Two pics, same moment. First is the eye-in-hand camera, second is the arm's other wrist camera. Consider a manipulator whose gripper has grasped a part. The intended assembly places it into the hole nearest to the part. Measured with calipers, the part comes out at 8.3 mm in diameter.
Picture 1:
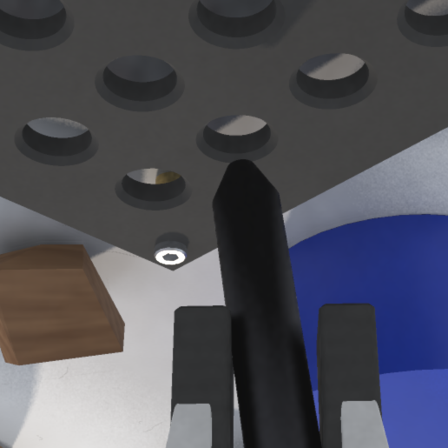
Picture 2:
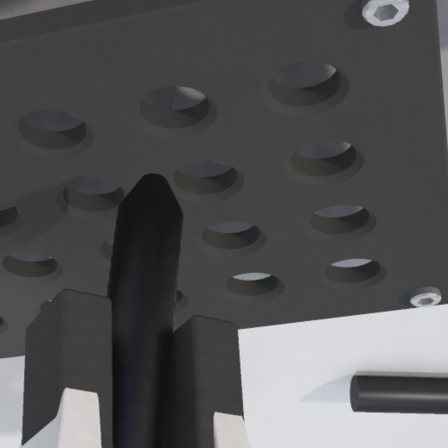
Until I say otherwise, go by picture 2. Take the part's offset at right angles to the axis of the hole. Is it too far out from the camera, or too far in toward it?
Too far out from the camera, 4.1 mm.
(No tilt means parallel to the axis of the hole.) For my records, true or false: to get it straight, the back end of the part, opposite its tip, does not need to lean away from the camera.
False
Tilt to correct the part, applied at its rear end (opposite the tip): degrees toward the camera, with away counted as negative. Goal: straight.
-2.2°
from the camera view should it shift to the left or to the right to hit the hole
to the right
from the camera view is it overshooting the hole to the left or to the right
to the left
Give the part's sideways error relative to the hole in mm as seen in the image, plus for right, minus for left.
-2.7 mm
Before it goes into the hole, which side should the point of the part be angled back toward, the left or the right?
It should be angled back toward the left.
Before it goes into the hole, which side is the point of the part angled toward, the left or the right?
It's angled toward the right.
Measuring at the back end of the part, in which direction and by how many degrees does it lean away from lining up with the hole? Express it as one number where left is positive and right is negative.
+5.3°
